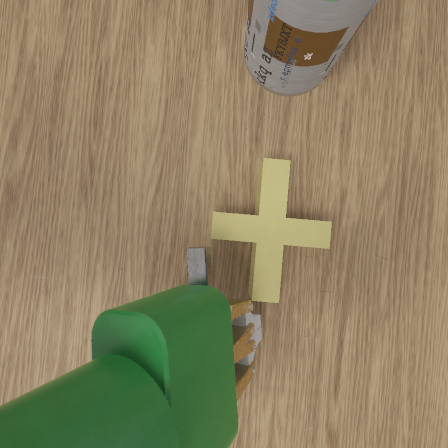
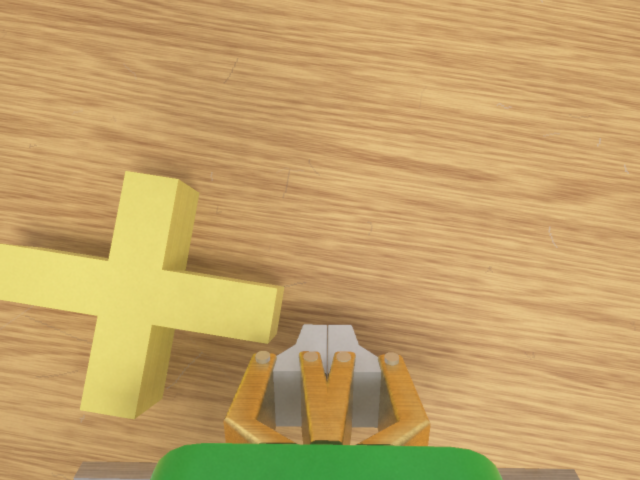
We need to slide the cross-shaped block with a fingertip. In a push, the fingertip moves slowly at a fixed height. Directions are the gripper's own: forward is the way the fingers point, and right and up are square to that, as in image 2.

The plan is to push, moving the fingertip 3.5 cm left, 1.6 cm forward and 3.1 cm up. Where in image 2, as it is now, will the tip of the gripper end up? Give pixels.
[232, 255]

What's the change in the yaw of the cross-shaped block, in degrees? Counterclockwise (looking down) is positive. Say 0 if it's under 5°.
22
